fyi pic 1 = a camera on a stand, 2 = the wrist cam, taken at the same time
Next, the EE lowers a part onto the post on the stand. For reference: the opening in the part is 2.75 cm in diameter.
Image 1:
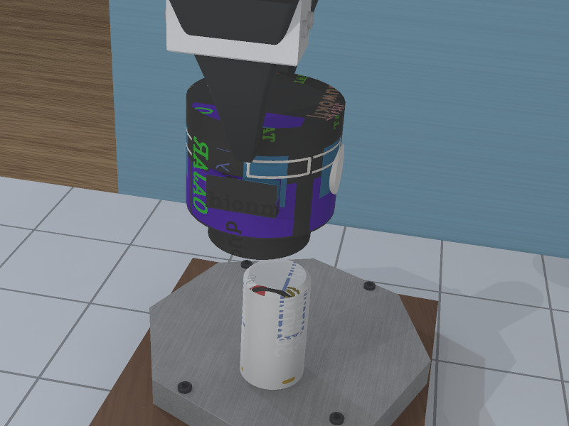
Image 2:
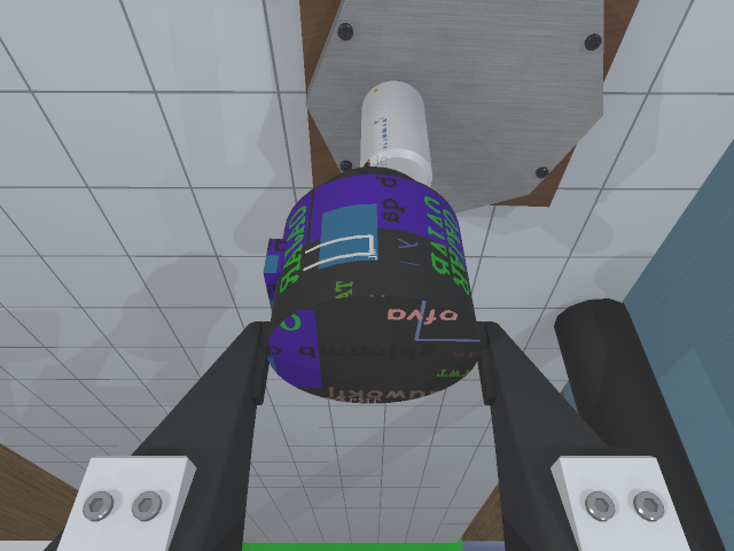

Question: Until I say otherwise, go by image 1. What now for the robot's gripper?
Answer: Move the part 7.5 mm right and 7.4 mm away from the camera. Then push it straight on.
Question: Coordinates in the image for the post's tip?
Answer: [277, 273]
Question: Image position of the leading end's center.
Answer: [259, 232]
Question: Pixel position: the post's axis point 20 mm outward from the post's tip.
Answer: [280, 228]
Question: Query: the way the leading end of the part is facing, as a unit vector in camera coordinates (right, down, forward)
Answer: [-0.06, 0.87, 0.48]
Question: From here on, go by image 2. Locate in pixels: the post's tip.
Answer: [396, 182]
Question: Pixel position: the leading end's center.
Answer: [371, 213]
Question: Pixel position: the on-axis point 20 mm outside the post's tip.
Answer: [398, 222]
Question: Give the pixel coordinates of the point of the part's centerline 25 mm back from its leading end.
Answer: [372, 275]
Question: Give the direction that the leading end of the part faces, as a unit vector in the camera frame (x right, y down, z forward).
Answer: [-0.01, -0.77, 0.64]
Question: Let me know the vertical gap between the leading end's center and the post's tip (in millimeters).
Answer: 21.9 mm
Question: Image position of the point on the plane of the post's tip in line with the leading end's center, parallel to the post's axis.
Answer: [371, 168]
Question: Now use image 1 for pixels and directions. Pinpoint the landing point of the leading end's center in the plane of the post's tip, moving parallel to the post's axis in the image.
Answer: [256, 284]
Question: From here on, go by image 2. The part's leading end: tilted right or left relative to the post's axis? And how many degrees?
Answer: Left, 0.7°
